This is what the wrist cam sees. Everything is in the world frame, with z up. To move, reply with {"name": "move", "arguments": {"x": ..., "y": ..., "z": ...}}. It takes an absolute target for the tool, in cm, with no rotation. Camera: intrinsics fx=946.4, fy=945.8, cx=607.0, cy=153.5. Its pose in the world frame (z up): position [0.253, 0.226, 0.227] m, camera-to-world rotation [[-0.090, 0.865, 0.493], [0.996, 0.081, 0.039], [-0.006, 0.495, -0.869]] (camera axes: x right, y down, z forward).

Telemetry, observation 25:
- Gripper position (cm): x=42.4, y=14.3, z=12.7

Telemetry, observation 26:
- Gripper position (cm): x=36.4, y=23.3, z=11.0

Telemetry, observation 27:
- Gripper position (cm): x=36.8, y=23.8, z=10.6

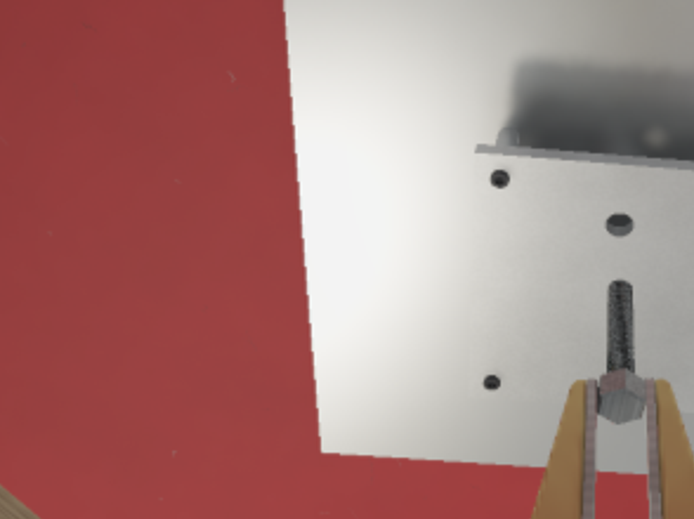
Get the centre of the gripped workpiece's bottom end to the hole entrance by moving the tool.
{"name": "move", "arguments": {"x": 36.8, "y": 23.8, "z": 8.3}}
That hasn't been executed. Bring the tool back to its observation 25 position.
{"name": "move", "arguments": {"x": 42.4, "y": 14.3, "z": 12.7}}
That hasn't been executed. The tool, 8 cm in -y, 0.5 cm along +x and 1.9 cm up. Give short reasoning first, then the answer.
Now at x=36.8, y=23.8, z=10.6
Move by x=0.5, y=-8.0, z=1.9
x: 36.8 + 0.5 = 37.3
y: 23.8 - 8.0 = 15.8
z: 10.6 + 1.9 = 12.5
Answer: {"name": "move", "arguments": {"x": 37.3, "y": 15.8, "z": 12.5}}
